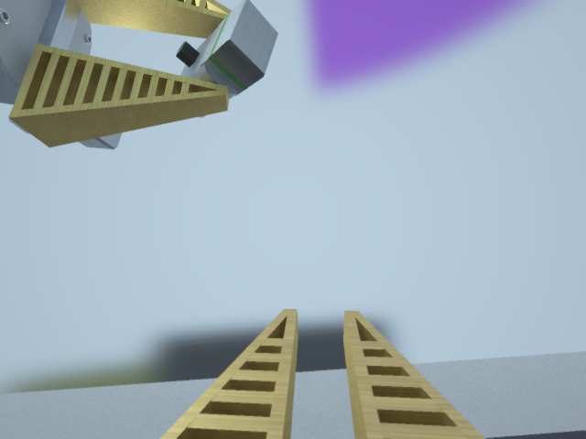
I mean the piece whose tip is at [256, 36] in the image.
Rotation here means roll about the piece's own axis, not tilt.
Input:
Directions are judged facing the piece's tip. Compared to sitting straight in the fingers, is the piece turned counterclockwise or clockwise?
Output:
clockwise
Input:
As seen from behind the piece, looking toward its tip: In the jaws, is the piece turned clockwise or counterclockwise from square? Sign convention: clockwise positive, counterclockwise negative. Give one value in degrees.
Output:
-10
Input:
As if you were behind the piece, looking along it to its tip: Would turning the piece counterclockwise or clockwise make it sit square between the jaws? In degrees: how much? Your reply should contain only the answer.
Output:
clockwise, 10 degrees
